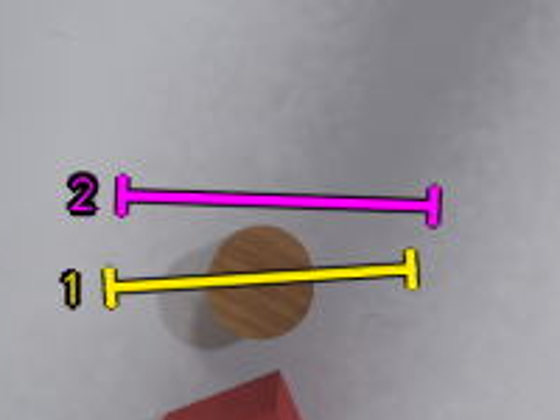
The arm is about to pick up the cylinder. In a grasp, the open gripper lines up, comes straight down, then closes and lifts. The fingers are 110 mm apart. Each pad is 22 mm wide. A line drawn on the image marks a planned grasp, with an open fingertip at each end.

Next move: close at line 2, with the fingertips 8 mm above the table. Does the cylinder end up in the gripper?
No
